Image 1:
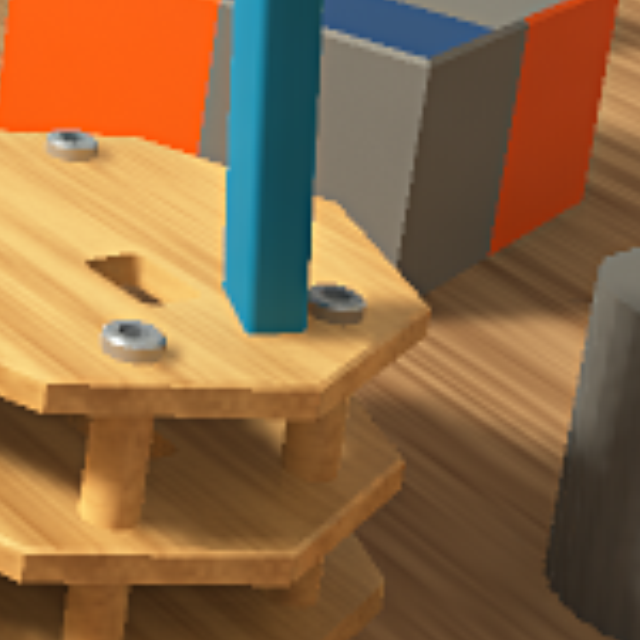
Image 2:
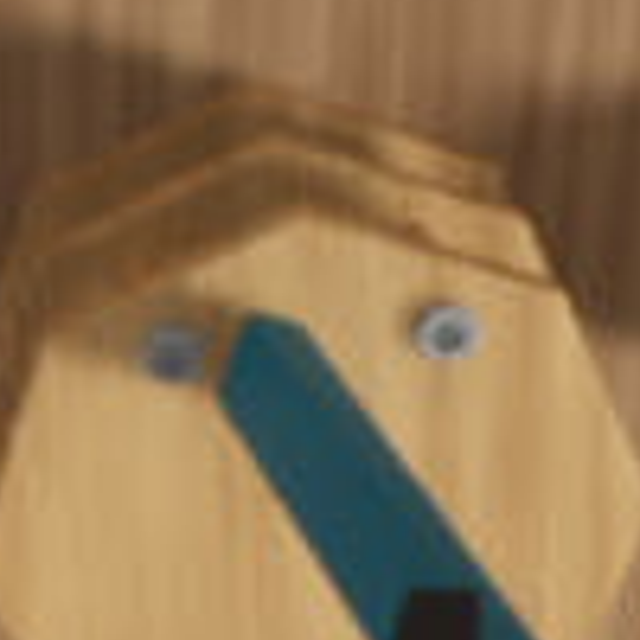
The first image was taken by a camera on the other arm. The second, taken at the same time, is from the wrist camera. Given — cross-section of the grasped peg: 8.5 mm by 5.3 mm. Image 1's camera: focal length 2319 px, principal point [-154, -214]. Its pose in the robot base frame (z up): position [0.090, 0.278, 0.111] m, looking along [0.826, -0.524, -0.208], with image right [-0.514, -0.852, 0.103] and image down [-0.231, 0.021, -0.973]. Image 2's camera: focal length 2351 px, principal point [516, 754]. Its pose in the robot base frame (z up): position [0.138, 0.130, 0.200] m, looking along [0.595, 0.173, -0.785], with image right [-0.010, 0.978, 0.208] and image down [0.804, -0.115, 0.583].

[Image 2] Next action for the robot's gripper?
Swing the grasped peg's back end 9° left, pivoting on its leading end. Turn it 24° counterclockwise, as seen from its back end. Move the grasped peg 3.4 mm right and 10.5 mm farther from the camera. Then push it straight in.
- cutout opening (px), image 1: [142, 278]
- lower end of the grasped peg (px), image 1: [264, 307]
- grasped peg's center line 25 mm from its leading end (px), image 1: [276, 36]
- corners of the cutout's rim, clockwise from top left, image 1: [79, 261], [137, 252], [206, 296], [147, 307]
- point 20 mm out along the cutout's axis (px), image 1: [172, 60]
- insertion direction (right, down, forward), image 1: [-0.10, 0.97, 0.21]
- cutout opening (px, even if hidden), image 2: [330, 458]
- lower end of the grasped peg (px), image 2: [259, 364]
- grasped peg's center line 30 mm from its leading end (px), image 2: [378, 538]
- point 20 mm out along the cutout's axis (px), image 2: [368, 585]
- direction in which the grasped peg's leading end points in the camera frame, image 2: [-0.36, -0.53, 0.77]
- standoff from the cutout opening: 0.8 mm
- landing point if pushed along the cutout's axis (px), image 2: [258, 359]
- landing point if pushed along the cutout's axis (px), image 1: [262, 316]
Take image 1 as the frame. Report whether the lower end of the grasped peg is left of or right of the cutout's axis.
right
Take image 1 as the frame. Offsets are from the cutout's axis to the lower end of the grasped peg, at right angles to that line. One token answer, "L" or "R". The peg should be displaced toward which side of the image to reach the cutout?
L
